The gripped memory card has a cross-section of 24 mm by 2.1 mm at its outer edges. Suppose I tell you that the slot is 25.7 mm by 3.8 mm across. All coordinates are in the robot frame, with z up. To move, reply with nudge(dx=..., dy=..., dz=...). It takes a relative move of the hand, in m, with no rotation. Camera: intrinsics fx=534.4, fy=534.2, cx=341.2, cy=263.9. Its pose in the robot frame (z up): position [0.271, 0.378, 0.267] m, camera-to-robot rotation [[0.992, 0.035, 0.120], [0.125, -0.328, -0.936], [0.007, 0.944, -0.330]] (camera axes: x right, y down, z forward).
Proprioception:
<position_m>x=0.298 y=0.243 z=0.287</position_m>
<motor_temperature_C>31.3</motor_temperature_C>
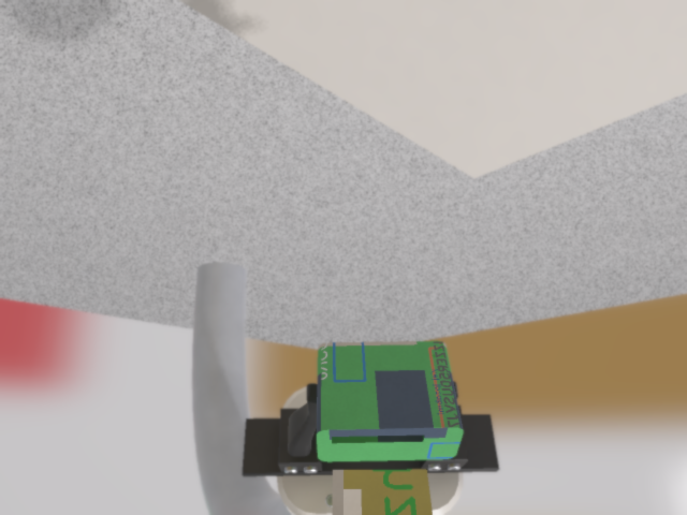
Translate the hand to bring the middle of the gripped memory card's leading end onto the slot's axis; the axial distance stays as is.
nudge(dx=0.001, dy=-0.005, dz=0.002)
